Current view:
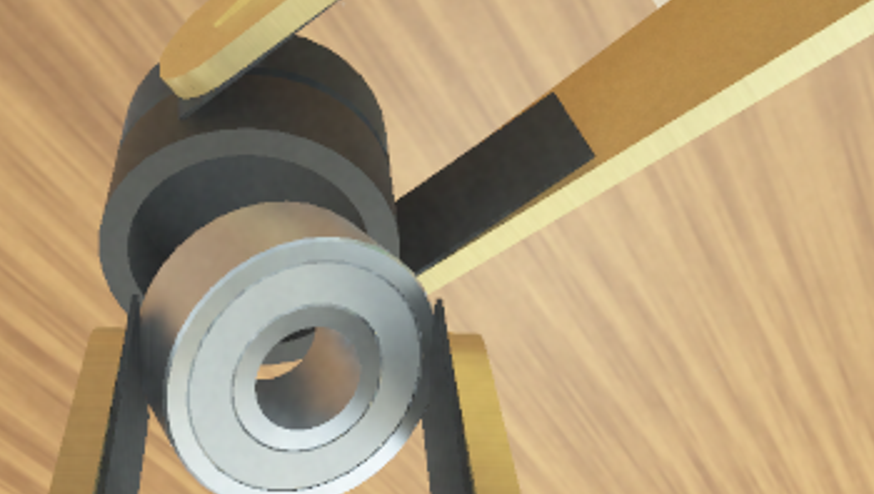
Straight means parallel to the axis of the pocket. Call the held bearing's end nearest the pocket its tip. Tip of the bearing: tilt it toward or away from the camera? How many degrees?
Toward, 18°
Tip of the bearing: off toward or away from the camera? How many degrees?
Away, 18°
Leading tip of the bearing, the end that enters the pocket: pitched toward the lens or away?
Away
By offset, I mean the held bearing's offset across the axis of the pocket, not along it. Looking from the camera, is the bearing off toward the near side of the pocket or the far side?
Near side
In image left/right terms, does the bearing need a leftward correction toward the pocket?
Yes
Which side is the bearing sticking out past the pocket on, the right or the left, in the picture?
right
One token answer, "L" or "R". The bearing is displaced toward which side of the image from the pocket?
R
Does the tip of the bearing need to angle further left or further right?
Further right
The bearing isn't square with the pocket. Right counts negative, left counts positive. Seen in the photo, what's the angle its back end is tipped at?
-21°
